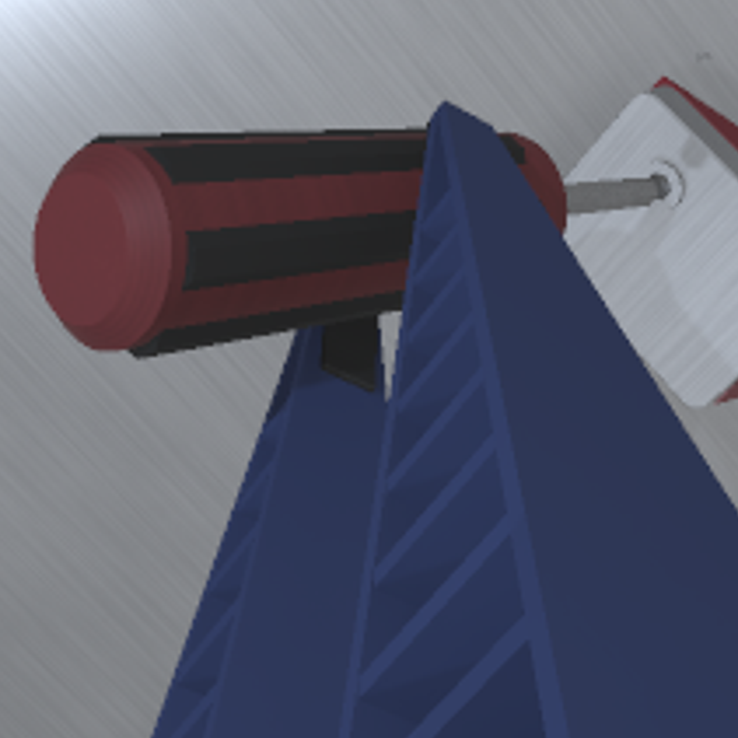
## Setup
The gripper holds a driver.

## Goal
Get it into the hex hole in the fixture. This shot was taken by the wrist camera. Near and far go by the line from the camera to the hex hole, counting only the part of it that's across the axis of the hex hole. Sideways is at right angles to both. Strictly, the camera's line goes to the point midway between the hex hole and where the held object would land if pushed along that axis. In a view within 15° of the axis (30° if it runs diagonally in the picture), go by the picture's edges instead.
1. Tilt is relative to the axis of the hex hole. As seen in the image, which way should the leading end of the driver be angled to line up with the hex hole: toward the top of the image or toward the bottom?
top
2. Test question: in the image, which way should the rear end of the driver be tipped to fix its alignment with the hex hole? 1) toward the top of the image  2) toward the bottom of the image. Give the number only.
2
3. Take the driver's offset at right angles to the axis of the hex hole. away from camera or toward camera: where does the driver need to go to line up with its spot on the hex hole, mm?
away from camera, 2.1 mm
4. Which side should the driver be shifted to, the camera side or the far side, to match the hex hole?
The far side, 2.1 mm.
